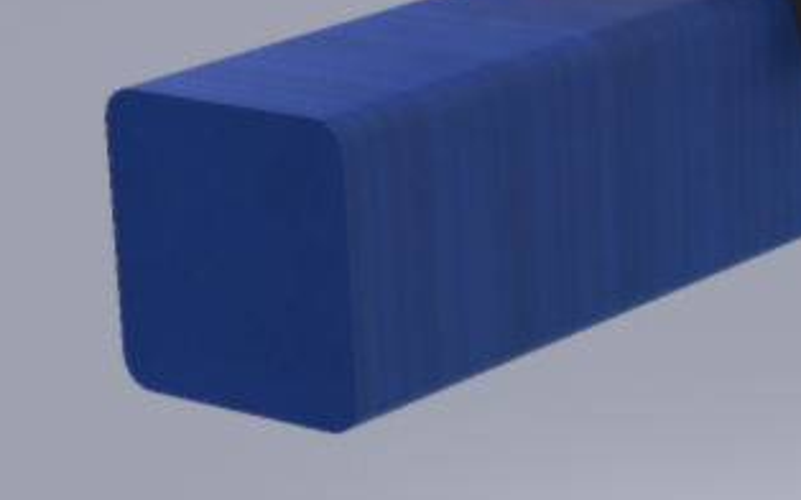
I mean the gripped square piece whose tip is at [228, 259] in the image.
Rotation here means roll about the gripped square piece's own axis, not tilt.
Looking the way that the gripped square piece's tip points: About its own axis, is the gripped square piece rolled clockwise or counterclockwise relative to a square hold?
Counterclockwise
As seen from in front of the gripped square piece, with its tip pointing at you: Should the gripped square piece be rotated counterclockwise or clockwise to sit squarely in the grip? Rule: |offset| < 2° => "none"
Counterclockwise
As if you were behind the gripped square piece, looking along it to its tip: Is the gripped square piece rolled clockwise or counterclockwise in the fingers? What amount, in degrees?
Counterclockwise, 22°
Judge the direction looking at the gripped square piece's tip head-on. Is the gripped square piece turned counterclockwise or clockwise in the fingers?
Clockwise
